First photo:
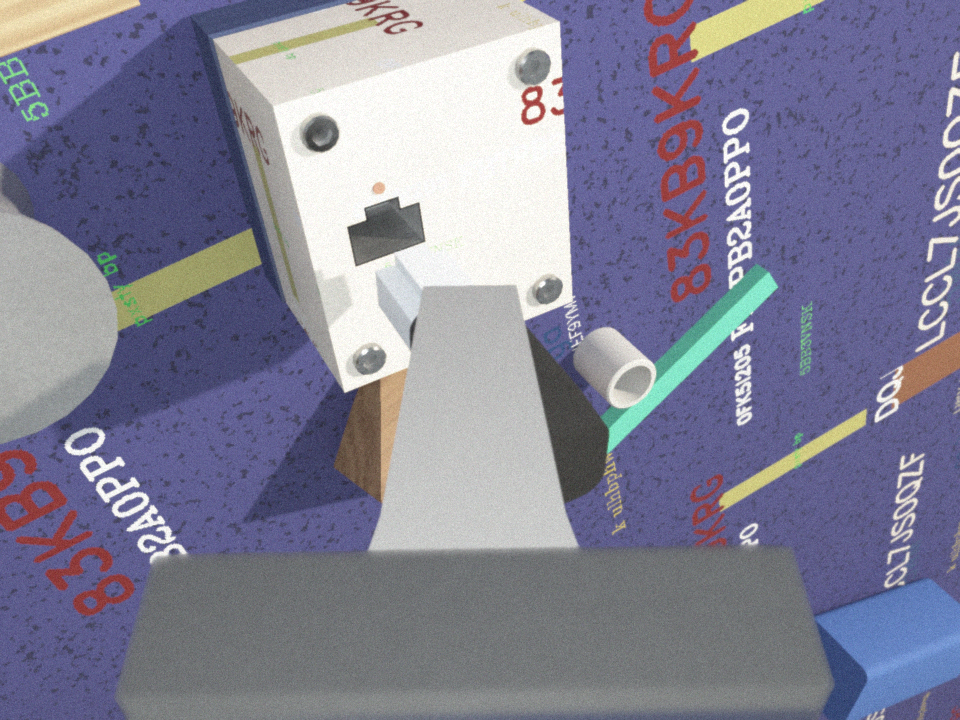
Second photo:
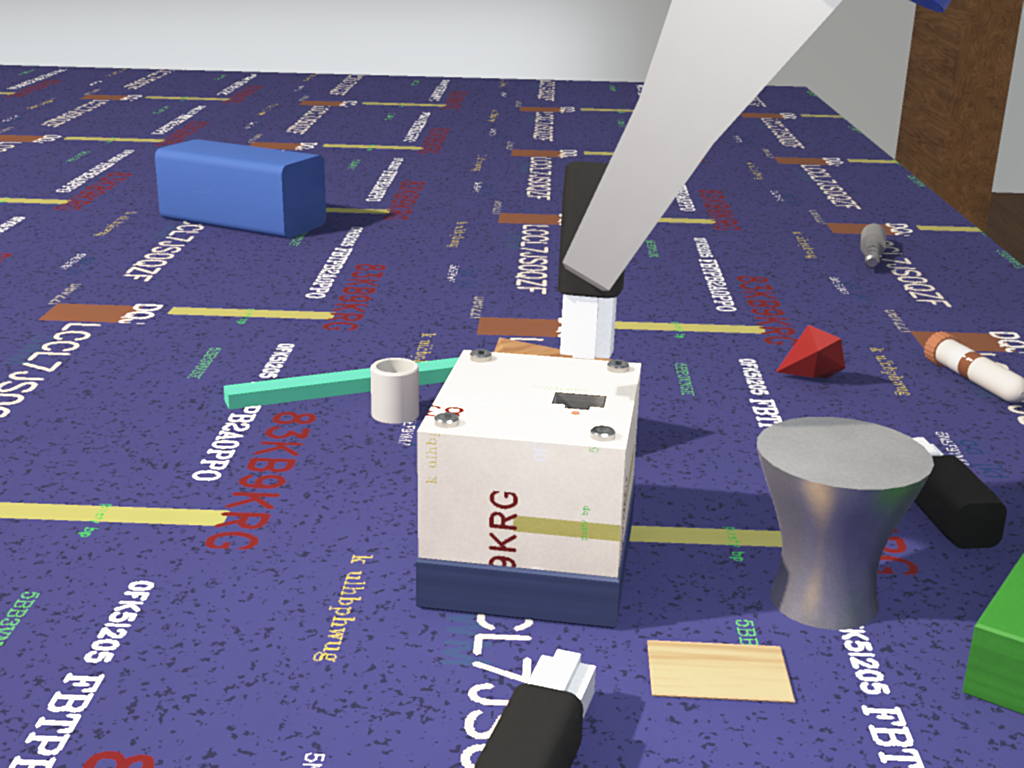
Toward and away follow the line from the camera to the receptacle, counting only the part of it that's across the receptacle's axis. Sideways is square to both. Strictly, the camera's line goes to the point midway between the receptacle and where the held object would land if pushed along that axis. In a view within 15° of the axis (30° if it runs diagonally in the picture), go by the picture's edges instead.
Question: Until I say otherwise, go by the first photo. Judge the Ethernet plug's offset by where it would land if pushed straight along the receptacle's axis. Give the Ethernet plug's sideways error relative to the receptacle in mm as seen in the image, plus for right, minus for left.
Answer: -1.6 mm

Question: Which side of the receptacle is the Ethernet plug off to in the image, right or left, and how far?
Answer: Left, 1.6 mm

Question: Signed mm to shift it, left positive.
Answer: -1.6 mm

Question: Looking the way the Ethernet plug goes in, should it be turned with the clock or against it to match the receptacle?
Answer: Against it

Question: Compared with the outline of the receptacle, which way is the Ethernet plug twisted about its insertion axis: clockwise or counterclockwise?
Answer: It's twisted clockwise.

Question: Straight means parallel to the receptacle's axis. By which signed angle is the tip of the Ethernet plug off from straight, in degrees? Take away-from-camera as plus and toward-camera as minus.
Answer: -5°
